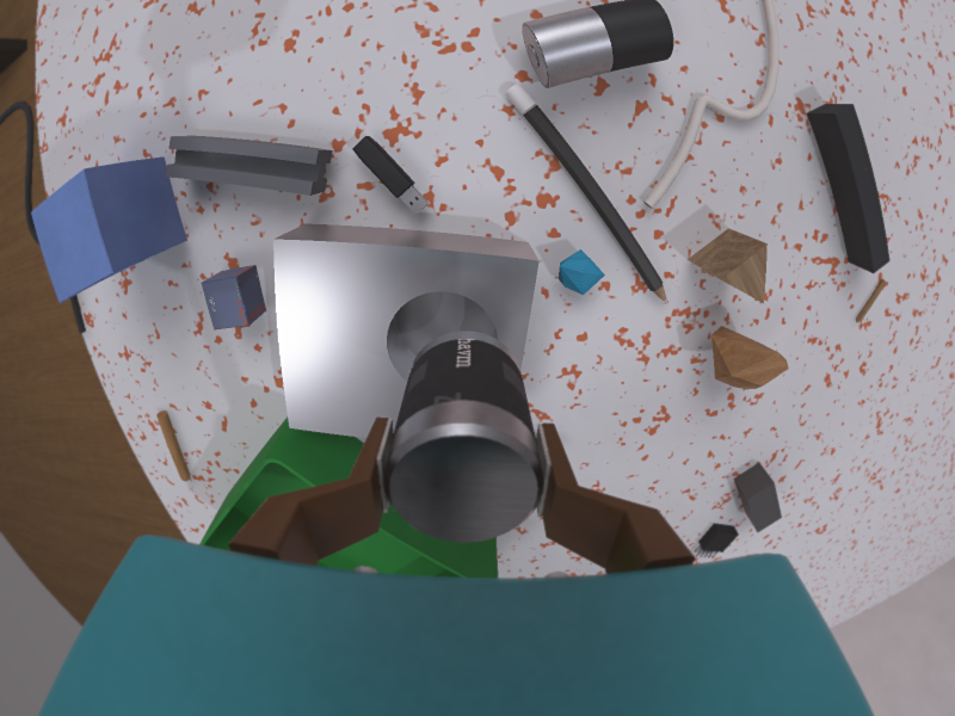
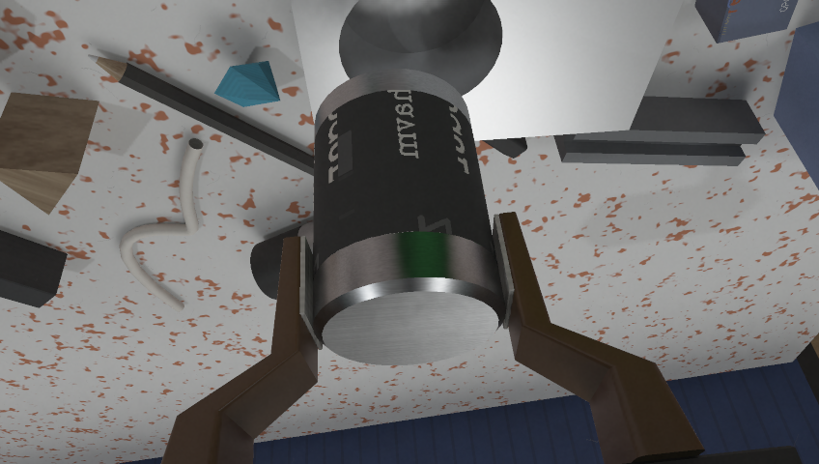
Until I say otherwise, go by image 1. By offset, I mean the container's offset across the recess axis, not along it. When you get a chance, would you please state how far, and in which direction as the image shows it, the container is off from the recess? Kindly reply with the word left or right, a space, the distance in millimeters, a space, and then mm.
right 11 mm
